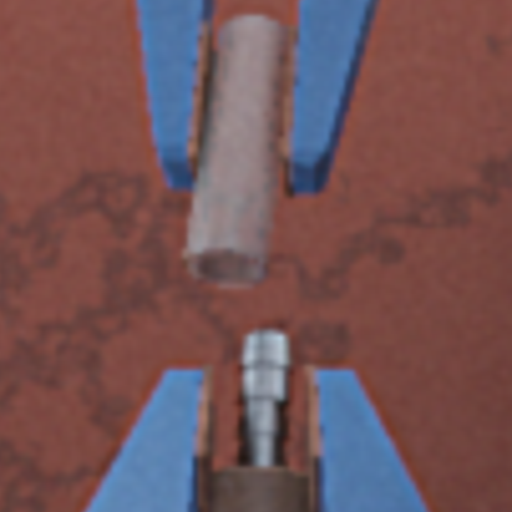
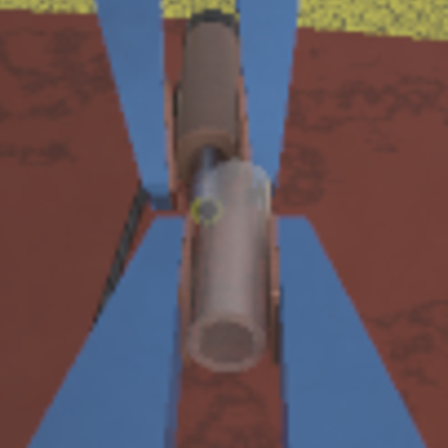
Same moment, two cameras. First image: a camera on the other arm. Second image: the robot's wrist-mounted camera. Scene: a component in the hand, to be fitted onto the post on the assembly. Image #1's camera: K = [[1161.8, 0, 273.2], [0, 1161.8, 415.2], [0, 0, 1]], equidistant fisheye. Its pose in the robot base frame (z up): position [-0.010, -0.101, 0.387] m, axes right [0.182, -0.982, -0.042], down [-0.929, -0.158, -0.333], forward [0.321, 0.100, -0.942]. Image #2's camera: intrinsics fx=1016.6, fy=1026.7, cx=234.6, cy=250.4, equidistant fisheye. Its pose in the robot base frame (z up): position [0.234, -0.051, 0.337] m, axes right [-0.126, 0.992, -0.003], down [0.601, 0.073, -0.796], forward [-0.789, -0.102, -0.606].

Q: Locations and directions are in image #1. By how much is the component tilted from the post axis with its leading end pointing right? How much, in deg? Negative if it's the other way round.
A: -4
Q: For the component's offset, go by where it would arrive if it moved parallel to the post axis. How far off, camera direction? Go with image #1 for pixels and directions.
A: 9 mm too close to the camera.
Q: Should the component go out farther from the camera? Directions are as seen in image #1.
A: Yes
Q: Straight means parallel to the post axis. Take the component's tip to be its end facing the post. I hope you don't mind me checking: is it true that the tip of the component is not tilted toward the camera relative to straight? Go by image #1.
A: No
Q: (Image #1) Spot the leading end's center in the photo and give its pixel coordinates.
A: (225, 269)
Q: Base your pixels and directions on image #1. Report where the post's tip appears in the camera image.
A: (267, 338)
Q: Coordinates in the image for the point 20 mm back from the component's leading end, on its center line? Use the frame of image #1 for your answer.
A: (240, 161)
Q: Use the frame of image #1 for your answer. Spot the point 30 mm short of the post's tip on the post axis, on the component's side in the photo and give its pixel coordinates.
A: (274, 171)
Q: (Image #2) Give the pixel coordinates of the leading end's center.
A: (237, 187)
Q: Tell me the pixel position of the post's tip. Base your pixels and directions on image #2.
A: (207, 210)
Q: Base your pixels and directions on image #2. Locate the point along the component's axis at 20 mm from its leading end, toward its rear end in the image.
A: (233, 248)
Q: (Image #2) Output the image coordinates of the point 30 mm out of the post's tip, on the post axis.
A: (205, 291)
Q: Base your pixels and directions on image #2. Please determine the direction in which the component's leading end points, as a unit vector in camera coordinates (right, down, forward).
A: [0.04, -0.60, 0.80]
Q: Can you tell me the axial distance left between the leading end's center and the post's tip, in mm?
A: 8
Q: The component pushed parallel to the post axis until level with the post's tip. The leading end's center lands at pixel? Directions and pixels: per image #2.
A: (236, 168)
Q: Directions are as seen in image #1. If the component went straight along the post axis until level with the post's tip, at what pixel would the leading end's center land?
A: (223, 318)
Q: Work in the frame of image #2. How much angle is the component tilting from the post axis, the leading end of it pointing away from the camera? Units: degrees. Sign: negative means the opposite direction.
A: -5
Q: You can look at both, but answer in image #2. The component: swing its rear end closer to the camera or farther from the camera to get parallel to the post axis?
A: closer
